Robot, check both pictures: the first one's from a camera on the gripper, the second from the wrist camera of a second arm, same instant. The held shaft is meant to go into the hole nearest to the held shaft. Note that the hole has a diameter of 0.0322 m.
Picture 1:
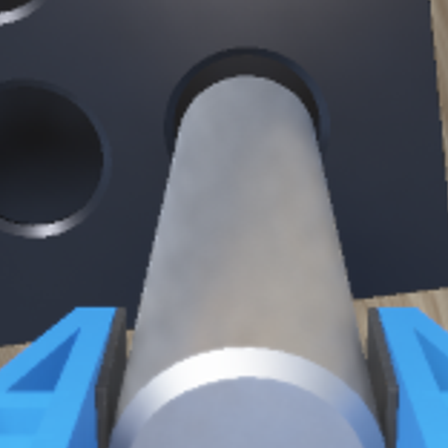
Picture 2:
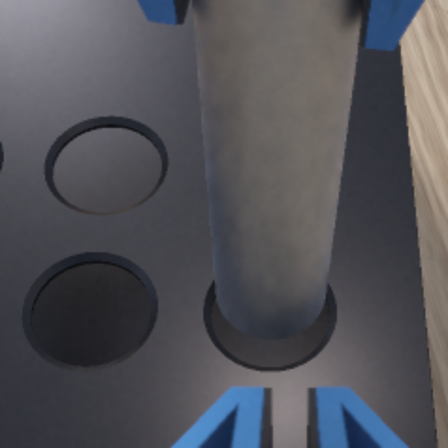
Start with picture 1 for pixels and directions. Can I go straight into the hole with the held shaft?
Yes. It's lined up and straight, so guide it straight in.
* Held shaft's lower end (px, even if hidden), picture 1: x=246, y=140
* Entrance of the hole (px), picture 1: x=246, y=129
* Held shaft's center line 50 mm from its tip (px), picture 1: x=246, y=223
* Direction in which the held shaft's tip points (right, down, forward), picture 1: [0.00, -0.29, 0.96]
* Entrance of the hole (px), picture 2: x=270, y=310
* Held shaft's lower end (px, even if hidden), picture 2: x=270, y=293
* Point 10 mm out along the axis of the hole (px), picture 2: x=270, y=292
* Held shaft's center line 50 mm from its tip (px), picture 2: x=273, y=182
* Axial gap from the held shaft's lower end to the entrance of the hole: 9.3 mm
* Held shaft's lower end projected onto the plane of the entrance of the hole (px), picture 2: x=270, y=310
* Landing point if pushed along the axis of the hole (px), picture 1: x=246, y=129
